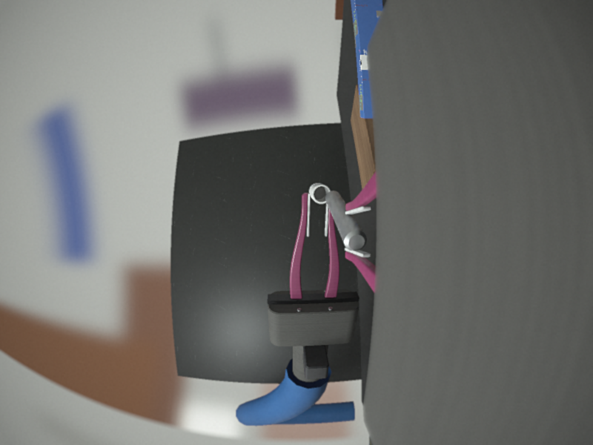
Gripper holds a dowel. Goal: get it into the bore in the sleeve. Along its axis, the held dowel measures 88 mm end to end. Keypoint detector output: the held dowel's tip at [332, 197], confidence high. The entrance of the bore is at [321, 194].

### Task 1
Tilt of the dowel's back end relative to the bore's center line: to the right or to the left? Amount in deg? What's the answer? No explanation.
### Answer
Left, 1.4 degrees
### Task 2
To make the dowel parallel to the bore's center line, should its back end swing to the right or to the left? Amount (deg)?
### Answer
Right, 1.4 degrees
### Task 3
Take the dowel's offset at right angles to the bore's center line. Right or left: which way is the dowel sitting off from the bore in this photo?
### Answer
right
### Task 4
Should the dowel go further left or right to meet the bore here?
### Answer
left
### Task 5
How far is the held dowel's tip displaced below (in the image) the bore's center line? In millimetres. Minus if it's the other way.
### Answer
2.9
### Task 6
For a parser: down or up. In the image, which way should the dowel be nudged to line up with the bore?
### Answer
up
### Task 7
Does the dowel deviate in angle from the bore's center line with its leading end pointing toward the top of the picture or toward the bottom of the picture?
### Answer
Up
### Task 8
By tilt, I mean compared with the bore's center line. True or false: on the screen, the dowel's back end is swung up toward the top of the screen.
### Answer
False
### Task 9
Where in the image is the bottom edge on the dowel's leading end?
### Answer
[332, 202]
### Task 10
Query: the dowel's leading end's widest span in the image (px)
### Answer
11 px
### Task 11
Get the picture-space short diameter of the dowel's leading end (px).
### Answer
10 px
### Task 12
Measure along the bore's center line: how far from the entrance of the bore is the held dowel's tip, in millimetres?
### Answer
Unclear from nearly end-on: about 0 to 7 mm. A look from the side would settle it.
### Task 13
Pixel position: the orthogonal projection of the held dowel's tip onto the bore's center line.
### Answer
[321, 194]
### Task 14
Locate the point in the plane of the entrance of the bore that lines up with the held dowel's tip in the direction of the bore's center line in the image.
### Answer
[332, 197]
